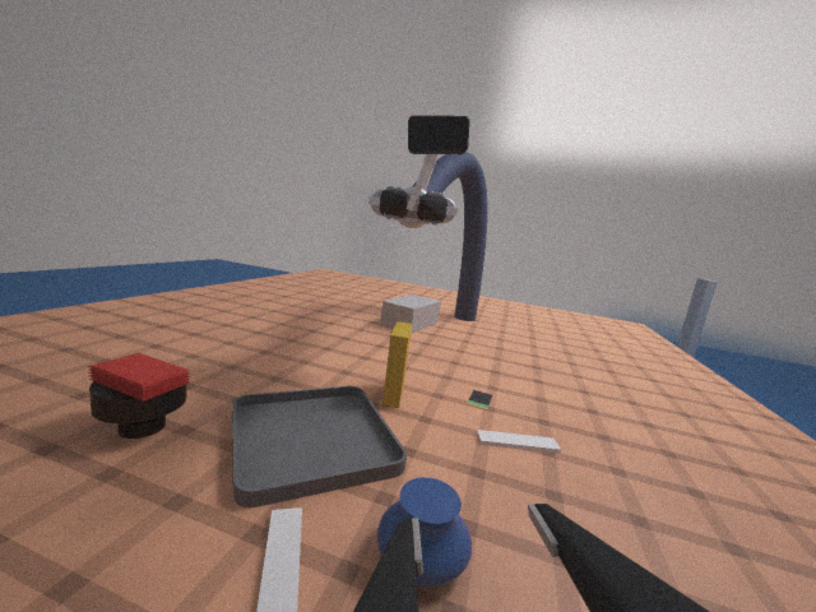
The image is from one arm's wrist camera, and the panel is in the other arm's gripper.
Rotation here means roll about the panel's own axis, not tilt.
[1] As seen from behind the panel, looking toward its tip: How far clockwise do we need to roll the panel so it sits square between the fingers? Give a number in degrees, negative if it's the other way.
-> 17
